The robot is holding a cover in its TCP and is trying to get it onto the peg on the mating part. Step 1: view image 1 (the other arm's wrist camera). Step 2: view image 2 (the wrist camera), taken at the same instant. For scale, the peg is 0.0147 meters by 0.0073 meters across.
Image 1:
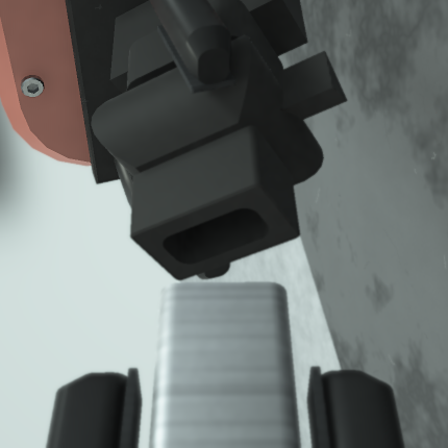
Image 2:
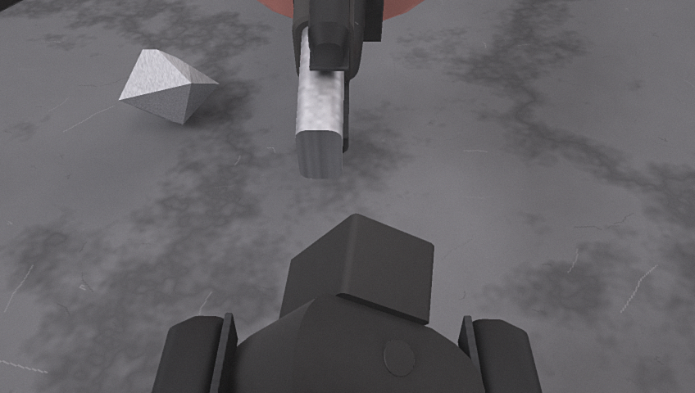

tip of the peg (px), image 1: (223, 303)
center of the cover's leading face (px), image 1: (215, 237)
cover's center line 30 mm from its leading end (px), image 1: (209, 95)
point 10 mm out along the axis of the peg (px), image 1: (223, 242)
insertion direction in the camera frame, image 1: [0.01, 0.66, -0.75]
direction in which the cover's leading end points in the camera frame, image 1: [0.04, 0.75, -0.66]
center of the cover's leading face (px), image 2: (358, 252)
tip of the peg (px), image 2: (319, 156)
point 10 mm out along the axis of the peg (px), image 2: (317, 210)
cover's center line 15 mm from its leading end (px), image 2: (344, 352)
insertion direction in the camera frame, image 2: [0.01, -0.88, 0.48]
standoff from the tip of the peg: 17.4 mm
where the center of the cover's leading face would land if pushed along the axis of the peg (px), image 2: (358, 153)
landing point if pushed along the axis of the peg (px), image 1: (215, 337)
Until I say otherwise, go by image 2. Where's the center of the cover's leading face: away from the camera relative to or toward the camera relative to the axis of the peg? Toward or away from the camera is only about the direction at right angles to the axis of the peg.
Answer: toward
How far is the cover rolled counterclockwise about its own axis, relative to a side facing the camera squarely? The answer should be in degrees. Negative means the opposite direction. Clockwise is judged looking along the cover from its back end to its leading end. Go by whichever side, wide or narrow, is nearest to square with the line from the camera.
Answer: -27
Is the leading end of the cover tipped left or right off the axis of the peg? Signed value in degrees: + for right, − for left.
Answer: 7
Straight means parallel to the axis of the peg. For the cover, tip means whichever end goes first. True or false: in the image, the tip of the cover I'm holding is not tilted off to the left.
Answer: True
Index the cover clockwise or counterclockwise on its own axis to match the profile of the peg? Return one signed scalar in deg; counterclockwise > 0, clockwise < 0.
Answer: 29
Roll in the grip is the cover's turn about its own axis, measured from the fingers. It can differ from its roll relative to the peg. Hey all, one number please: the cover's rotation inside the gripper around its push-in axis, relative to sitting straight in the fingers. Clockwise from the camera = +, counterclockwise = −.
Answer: 29°
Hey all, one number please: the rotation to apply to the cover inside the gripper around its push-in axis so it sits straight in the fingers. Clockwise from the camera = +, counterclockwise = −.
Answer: -29°
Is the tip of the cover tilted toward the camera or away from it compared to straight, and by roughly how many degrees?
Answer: Away from the camera, 2°
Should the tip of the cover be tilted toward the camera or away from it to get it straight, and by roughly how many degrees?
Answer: Toward the camera, 2°
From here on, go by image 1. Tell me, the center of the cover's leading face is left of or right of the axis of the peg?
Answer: left
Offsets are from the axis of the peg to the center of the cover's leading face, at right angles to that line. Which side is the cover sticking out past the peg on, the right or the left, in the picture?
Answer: left
